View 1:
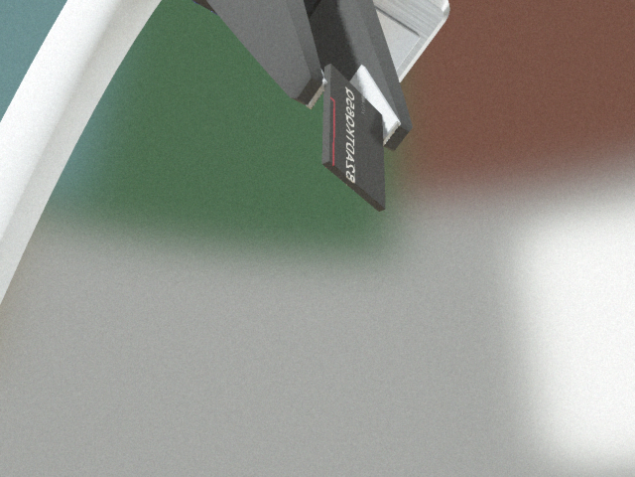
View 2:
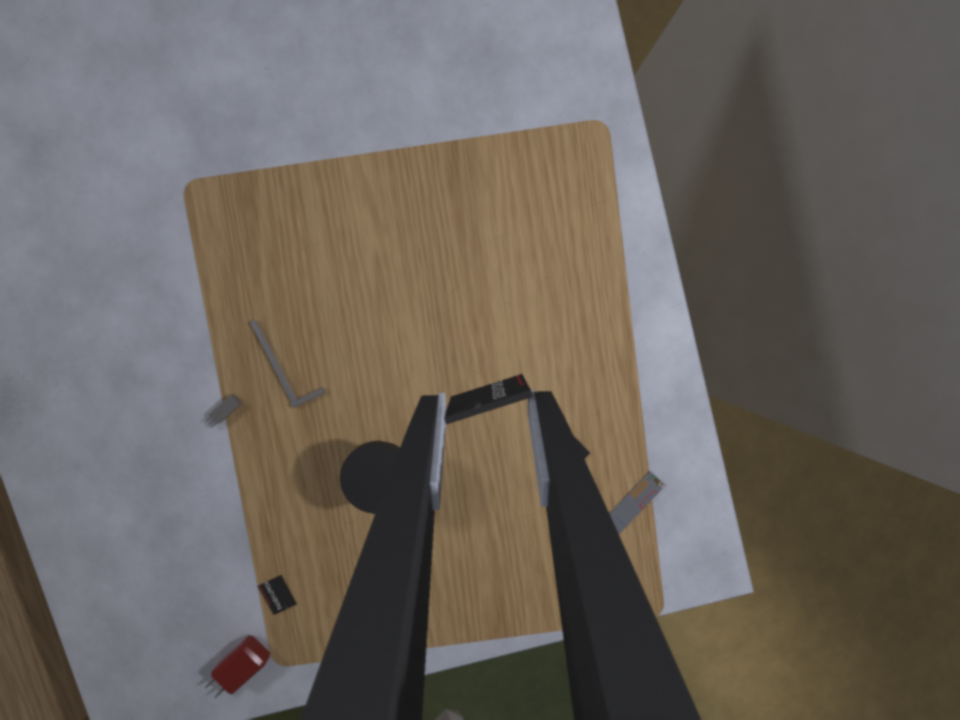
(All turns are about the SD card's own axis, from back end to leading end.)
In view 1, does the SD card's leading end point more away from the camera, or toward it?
toward
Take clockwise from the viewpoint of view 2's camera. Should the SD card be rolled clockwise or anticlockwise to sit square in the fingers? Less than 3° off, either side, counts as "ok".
clockwise
